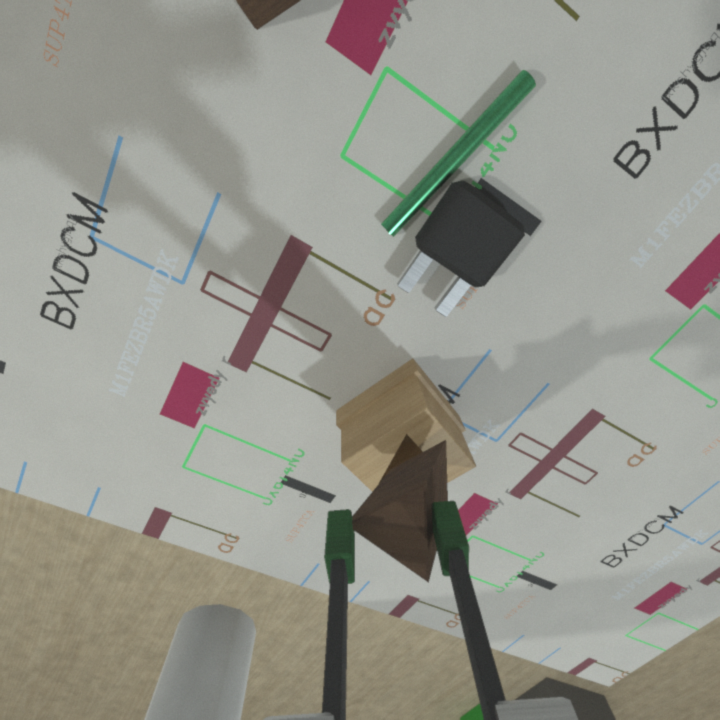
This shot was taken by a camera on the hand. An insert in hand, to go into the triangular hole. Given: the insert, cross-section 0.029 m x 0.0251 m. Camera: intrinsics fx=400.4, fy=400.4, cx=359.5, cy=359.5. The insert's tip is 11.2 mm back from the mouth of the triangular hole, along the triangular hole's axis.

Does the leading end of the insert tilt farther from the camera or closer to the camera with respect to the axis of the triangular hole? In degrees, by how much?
30° farther

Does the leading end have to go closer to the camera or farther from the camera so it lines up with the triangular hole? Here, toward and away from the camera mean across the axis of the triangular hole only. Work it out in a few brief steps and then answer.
Leading end at [427, 471], triangular hole at [409, 464]
Gap along the axis ≈ 11.2 mm
Pushed straight in, it lands at [423, 454]
Its miss has a component of 7.4 px closer to the camera
Scale that way ≈ 1.65 px/mm
Offset = 7.4 / 1.65 = 4.5 mm
=> Farther

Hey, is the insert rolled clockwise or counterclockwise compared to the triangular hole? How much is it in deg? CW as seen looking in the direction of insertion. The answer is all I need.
32° clockwise

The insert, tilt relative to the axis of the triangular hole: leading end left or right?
Right

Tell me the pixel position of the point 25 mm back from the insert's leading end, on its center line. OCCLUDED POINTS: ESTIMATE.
[418, 489]

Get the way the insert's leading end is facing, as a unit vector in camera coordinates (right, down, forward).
[0.30, -0.02, 0.95]

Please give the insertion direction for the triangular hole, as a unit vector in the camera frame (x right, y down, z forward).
[-0.04, -0.45, 0.89]

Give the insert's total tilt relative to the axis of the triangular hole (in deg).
32
